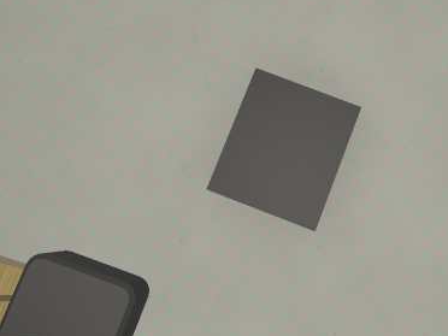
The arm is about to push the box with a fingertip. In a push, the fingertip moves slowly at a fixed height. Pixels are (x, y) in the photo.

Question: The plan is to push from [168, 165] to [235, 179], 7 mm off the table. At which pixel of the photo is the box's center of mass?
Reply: [285, 150]

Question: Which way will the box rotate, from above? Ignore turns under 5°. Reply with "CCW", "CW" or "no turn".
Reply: CCW
